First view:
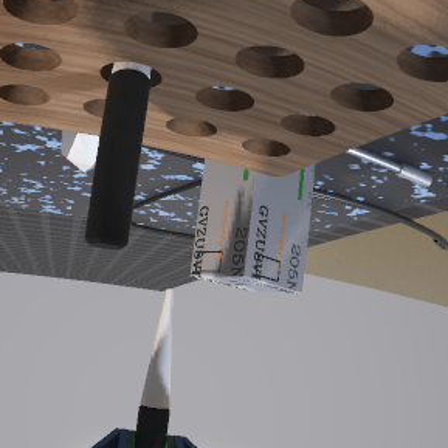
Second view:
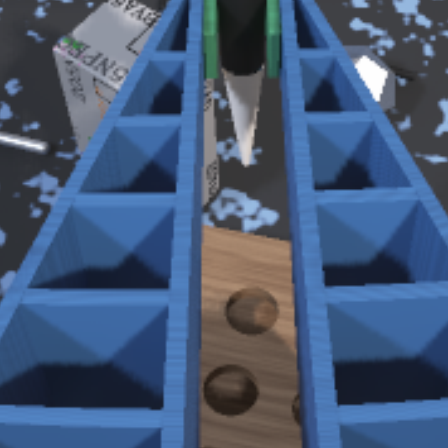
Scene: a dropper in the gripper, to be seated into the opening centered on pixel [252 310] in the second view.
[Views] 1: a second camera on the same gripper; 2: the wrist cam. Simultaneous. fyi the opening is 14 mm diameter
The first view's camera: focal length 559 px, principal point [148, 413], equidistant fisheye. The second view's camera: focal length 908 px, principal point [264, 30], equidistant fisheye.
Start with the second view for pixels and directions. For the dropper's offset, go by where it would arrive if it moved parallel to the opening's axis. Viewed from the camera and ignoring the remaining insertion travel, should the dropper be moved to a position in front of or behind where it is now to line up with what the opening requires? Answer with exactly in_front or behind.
in_front

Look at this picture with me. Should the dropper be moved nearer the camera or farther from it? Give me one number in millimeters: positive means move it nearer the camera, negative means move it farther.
+16.9 mm

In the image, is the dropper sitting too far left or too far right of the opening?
Left

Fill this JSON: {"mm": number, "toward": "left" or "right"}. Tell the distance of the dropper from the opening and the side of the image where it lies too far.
{"mm": 0.7, "toward": "left"}

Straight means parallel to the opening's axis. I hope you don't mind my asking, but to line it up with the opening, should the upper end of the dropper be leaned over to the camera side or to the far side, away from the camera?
Camera side

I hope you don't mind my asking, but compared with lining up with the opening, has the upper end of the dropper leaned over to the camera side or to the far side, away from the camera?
Far side
